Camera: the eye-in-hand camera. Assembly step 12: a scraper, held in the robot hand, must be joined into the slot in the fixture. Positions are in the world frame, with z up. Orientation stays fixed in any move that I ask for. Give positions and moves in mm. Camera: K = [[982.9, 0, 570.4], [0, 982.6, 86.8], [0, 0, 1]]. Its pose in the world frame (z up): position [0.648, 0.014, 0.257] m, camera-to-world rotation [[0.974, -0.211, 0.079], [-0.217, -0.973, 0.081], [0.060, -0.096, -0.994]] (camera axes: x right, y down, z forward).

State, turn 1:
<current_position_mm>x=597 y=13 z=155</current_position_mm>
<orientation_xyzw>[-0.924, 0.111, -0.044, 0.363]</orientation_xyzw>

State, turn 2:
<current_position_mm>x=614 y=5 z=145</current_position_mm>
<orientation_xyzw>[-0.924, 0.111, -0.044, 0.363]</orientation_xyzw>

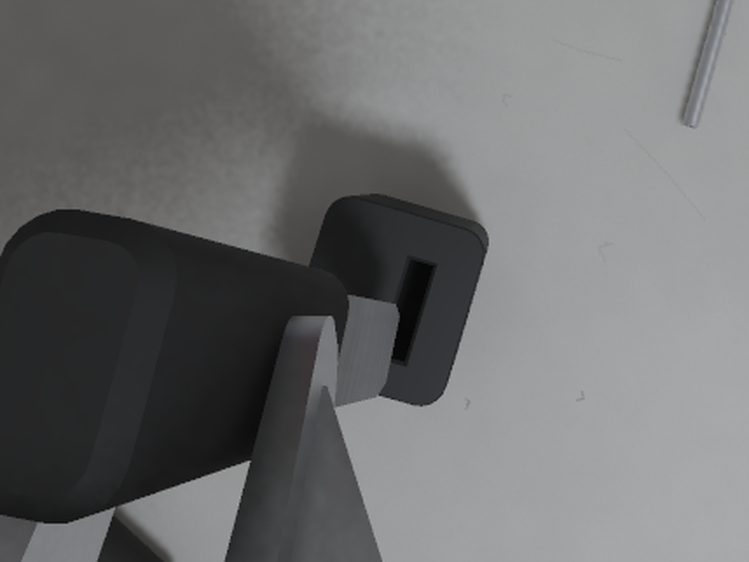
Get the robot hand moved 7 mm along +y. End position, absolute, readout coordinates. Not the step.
x=614 y=12 z=145
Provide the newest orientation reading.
[-0.924, 0.111, -0.044, 0.363]
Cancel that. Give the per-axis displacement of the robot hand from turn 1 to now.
x=17 y=-8 z=-10
